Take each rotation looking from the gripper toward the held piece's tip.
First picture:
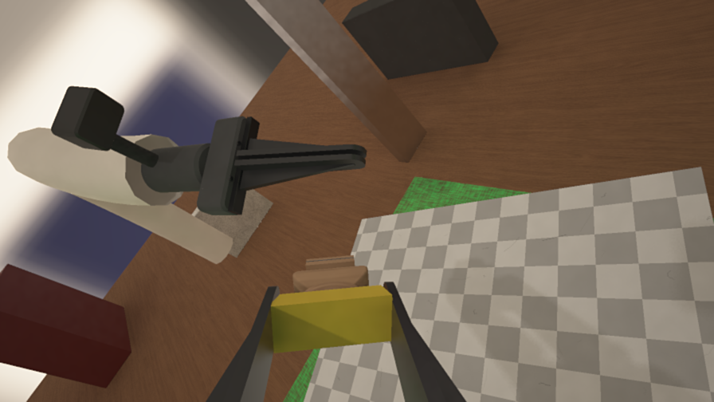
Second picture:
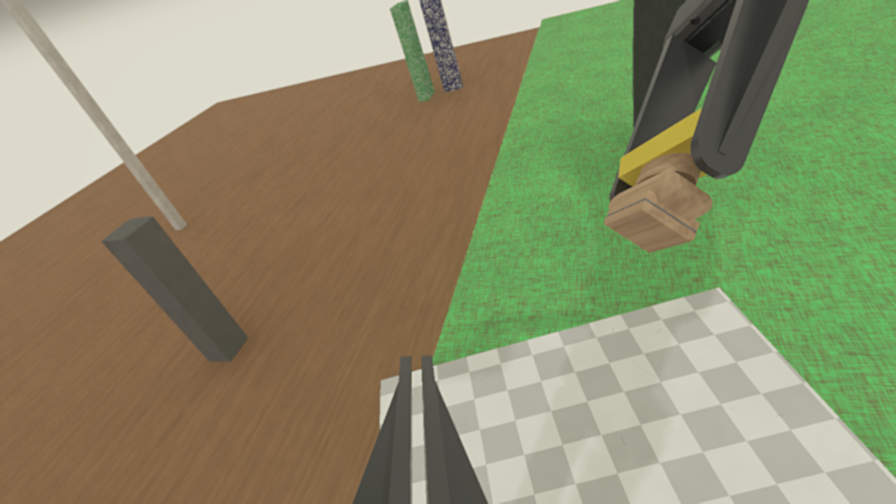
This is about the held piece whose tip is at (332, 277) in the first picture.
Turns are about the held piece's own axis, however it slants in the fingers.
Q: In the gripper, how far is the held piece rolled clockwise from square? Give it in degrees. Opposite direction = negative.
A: -3

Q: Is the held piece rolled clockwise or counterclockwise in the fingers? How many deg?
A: counterclockwise, 3 degrees
